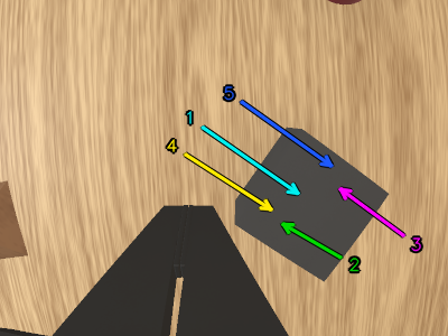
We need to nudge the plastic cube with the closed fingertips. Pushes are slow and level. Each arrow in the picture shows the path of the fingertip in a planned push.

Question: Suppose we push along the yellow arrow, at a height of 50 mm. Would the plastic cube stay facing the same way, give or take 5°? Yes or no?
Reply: No
